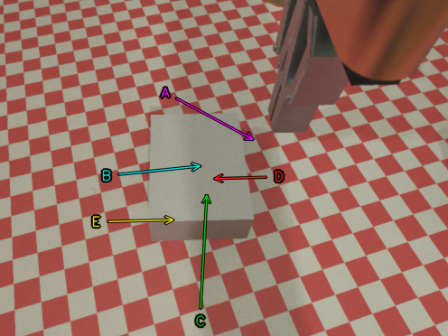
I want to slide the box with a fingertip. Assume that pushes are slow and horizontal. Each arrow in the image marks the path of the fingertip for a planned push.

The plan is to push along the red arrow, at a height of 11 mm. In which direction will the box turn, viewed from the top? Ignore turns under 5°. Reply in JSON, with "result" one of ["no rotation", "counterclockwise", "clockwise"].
{"result": "no rotation"}

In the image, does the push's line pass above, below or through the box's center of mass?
Through it

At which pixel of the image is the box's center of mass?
(196, 174)

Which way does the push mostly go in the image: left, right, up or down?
left

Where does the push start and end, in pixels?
From (265, 177) to (214, 178)
